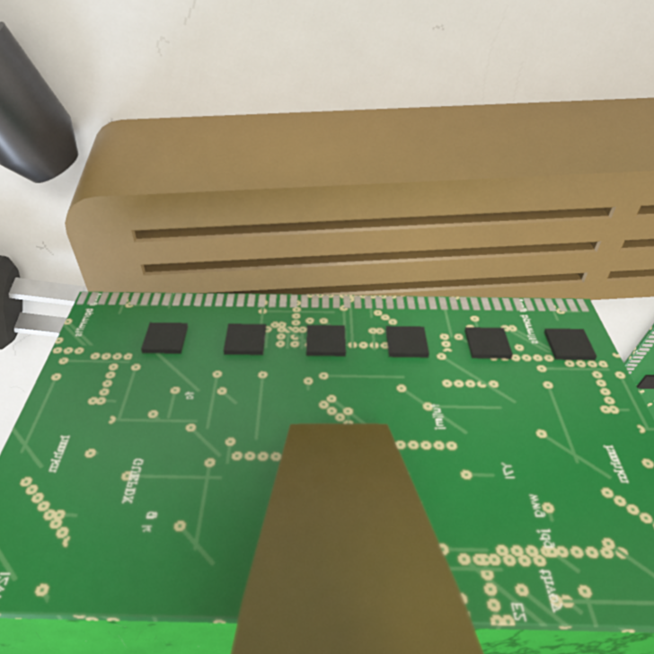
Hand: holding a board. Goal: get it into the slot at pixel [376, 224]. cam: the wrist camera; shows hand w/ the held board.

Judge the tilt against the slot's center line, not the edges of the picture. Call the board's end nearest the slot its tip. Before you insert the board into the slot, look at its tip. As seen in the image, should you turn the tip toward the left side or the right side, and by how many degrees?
The left side, 4.1 degrees
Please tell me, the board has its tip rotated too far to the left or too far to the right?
Too far to the right.
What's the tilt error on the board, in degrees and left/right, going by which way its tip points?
4.1° right
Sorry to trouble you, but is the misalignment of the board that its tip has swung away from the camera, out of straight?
Yes
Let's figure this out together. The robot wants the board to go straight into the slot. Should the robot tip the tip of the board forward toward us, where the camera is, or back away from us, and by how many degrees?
Forward toward us, 4.5 degrees.
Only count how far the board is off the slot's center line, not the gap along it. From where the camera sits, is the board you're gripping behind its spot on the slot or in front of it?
Behind
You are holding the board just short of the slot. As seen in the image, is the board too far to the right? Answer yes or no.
No
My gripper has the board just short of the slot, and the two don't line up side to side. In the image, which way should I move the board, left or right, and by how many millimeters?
Right, 11.2 mm
